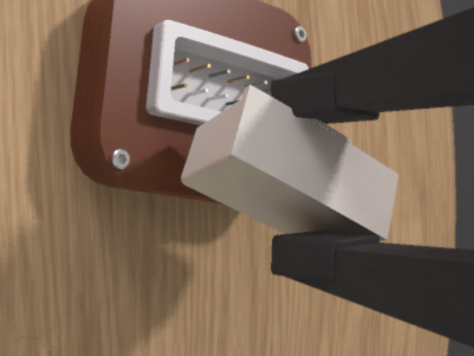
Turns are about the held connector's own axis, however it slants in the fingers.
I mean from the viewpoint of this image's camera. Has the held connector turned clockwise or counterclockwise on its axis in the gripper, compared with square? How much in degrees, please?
clockwise, 25°
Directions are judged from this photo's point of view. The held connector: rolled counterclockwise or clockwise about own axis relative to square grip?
clockwise
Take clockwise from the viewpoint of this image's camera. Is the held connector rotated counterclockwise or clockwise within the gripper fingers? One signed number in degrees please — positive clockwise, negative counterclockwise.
25
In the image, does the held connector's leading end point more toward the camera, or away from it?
away
